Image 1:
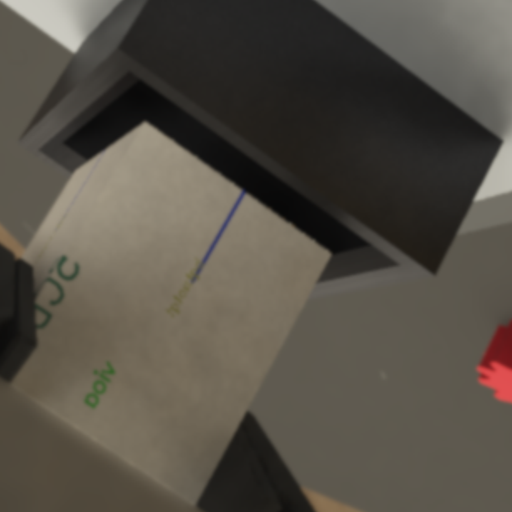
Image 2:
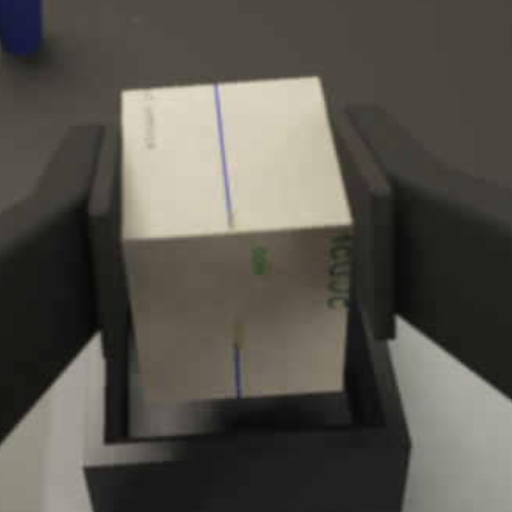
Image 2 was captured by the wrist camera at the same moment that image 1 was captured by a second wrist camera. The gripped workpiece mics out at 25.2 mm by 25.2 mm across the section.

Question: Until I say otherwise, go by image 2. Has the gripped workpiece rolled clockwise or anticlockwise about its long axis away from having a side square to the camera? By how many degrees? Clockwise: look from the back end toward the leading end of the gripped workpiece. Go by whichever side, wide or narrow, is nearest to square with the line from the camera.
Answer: Anticlockwise, 3°

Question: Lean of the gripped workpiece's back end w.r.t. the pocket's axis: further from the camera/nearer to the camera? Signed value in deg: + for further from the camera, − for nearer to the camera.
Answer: 0

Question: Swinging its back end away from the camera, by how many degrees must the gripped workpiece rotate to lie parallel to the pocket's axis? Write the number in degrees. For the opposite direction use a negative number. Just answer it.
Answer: 0

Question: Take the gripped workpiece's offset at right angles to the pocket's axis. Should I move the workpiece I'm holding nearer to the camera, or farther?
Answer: I should move it farther.

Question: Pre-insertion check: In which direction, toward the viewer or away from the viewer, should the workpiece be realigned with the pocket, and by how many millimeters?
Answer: Away from the viewer, 1 mm
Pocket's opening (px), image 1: (198, 201)
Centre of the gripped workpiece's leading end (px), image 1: (193, 207)
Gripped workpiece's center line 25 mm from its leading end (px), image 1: (88, 387)
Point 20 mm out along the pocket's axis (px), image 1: (116, 341)
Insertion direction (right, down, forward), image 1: [0.52, -0.82, 0.24]
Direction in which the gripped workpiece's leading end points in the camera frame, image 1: [0.52, -0.82, 0.24]
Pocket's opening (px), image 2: (232, 319)
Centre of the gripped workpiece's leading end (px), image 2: (234, 317)
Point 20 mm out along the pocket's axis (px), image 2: (228, 222)
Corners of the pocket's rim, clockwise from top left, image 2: (120, 240), (328, 225), (367, 413), (119, 430)
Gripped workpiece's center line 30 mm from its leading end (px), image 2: (228, 161)
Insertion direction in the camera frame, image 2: [0.07, 0.77, 0.63]
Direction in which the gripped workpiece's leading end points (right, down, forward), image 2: [0.07, 0.78, 0.63]
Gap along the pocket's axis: 1 mm
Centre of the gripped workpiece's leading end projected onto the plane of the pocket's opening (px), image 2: (235, 323)
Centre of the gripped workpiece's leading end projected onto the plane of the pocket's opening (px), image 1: (199, 198)

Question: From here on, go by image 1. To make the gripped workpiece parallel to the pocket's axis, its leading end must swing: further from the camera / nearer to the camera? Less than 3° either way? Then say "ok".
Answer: ok
